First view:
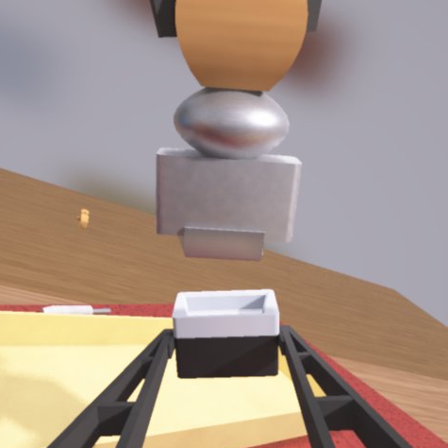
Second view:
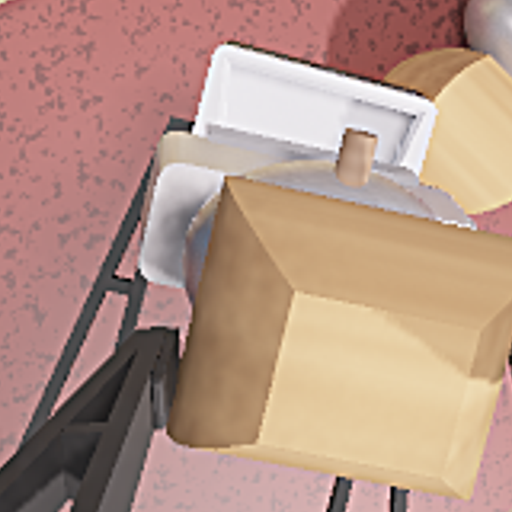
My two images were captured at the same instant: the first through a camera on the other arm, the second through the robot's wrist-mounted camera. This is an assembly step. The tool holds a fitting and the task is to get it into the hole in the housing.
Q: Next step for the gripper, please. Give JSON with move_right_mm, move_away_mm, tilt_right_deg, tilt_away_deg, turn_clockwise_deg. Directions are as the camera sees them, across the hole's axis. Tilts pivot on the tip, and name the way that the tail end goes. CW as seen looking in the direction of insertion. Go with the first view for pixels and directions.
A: {"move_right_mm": 0.5, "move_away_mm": 6.6, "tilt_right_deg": -6, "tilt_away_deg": 3, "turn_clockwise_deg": 2}
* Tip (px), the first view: [222, 250]
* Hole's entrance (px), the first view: [225, 302]
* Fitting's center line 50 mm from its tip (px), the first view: [234, 86]
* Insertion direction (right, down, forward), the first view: [0.04, 0.94, 0.34]
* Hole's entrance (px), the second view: [308, 145]
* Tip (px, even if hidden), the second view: [294, 203]
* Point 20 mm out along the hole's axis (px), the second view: [309, 159]
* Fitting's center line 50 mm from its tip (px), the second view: [332, 296]
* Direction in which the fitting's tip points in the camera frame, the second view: [-0.12, -0.18, 0.98]
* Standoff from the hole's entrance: 21.5 mm
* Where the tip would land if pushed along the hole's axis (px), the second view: [295, 185]
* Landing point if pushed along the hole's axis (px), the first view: [224, 310]

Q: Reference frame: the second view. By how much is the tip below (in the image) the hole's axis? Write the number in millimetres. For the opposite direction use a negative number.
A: 6.3

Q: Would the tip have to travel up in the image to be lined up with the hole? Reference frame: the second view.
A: Yes
